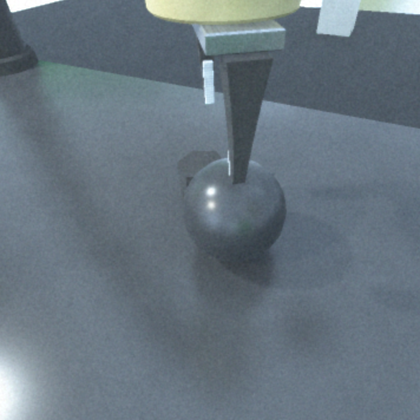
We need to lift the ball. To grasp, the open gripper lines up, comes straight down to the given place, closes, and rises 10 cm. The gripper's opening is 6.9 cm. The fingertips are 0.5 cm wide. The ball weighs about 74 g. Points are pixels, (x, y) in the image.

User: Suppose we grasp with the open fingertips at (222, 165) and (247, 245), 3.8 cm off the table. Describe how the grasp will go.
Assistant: It's held firmly, and lifts cleanly.
